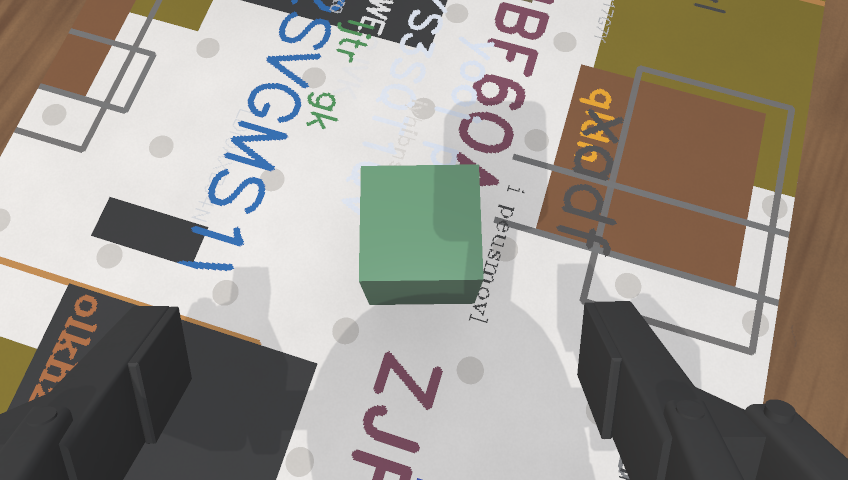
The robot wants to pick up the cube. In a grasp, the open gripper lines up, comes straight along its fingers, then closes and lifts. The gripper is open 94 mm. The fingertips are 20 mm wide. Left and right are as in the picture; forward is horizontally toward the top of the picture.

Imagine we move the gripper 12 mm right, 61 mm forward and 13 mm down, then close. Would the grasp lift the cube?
No.

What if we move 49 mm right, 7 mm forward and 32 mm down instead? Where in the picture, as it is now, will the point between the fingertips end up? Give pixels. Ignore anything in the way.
(560, 332)

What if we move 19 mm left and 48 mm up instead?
(252, 302)
